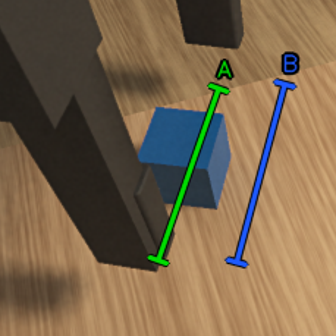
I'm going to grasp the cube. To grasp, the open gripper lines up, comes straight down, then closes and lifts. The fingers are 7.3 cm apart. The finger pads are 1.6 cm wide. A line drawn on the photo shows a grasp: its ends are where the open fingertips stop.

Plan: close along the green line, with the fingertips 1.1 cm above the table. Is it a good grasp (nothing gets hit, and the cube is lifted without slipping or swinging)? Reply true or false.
true
